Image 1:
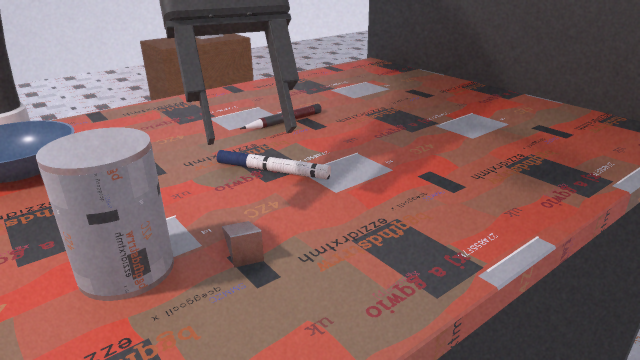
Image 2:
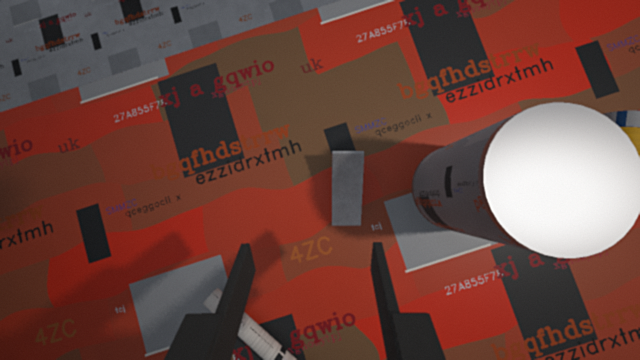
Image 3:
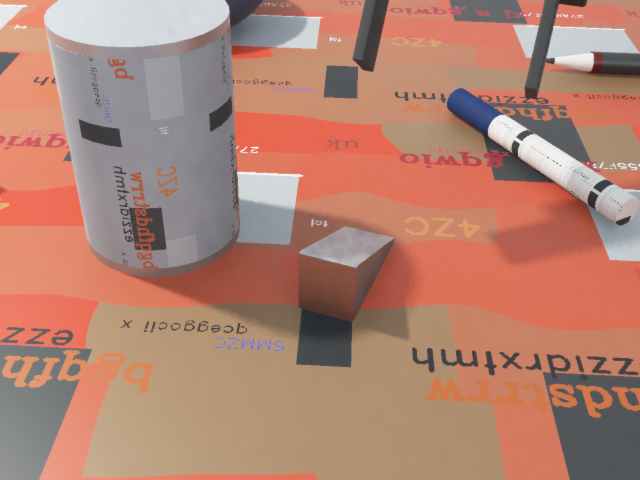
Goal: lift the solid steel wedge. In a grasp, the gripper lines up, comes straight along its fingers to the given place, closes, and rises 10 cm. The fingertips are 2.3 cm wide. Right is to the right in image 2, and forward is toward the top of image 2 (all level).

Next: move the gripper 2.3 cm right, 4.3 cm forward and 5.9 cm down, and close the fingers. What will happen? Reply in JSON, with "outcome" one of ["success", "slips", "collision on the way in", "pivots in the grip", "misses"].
{"outcome": "misses"}

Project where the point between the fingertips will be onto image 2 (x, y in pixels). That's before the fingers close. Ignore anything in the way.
(344, 187)

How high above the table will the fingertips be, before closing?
2.5 cm

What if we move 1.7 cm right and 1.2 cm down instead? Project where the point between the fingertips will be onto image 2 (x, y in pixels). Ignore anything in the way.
(340, 252)

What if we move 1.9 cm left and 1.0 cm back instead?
(279, 273)
